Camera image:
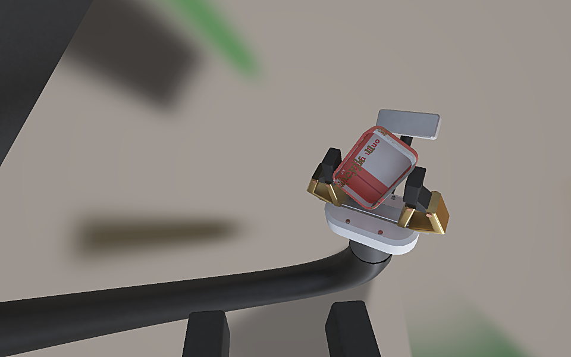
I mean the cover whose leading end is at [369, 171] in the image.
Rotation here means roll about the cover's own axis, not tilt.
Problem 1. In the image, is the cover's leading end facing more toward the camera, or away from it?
Toward
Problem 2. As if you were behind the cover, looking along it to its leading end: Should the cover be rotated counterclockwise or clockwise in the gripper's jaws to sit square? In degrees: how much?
Clockwise, 27°
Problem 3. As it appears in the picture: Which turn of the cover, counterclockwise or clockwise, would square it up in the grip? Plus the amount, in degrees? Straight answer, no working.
Counterclockwise, 27°
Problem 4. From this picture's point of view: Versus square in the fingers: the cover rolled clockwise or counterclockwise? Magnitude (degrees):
Clockwise, 27°
